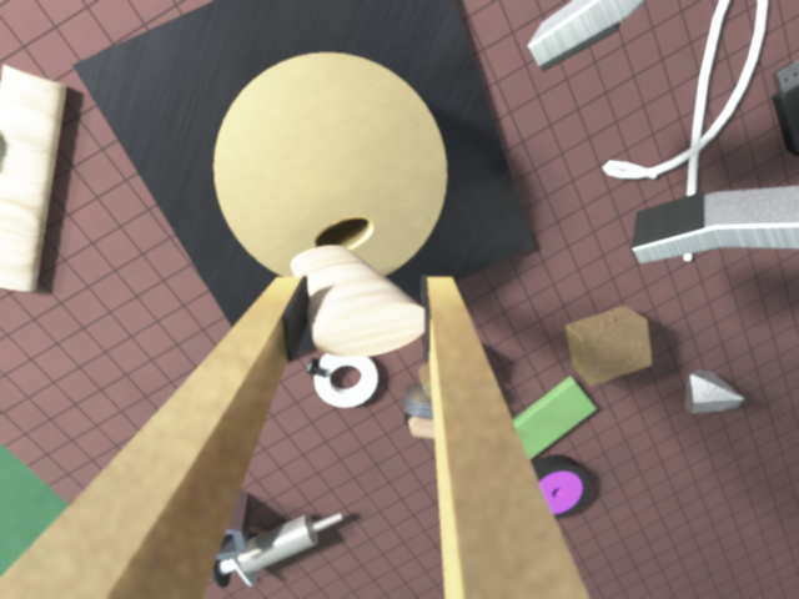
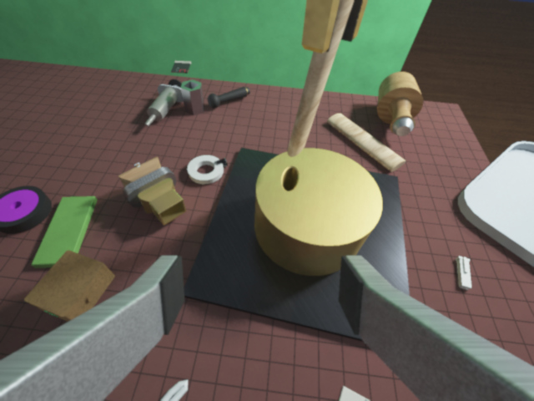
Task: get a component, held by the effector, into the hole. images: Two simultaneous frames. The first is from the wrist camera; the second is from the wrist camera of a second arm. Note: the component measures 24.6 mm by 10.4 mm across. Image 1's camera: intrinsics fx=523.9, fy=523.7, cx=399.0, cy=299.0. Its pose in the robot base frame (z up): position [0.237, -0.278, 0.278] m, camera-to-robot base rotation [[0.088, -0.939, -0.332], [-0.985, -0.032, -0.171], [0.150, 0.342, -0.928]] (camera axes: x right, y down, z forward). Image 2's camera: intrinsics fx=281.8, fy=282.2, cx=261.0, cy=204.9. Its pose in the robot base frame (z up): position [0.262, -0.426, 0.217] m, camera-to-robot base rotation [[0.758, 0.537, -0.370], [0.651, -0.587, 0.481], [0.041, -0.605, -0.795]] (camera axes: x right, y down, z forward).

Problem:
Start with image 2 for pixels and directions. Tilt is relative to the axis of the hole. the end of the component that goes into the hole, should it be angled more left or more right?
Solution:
right
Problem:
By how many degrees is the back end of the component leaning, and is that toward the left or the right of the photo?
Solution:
4°, toward the right.
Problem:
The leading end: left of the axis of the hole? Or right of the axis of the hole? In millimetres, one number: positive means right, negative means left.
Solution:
0.5
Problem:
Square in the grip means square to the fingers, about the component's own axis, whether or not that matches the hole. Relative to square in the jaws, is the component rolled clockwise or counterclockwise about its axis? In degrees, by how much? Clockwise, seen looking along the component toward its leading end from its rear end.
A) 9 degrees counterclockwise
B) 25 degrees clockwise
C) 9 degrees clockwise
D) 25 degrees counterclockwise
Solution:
A
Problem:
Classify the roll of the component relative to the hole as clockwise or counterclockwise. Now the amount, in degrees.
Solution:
15 degrees clockwise
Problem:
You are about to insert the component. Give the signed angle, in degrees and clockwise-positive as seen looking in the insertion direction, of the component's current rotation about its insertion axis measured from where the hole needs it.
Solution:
+15°
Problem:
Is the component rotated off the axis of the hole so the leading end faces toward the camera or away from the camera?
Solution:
Away
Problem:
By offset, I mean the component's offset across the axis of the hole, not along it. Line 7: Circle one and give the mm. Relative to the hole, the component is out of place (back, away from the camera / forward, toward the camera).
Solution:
Back, away from the camera, 9.7 mm
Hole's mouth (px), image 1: [342, 235]
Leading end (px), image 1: [323, 260]
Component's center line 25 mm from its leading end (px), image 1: [330, 270]
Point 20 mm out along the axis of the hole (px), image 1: [345, 247]
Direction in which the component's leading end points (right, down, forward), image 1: [-0.24, -0.21, 0.95]
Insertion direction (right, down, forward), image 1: [-0.15, -0.34, 0.93]
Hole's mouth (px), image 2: [290, 178]
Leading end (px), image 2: [296, 145]
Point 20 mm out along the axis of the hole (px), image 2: [293, 159]
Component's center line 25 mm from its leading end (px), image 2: [304, 120]
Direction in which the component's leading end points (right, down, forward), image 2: [-0.09, 0.48, 0.87]
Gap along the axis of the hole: 25.3 mm
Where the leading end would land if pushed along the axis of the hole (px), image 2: [292, 169]
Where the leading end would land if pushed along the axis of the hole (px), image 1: [322, 244]
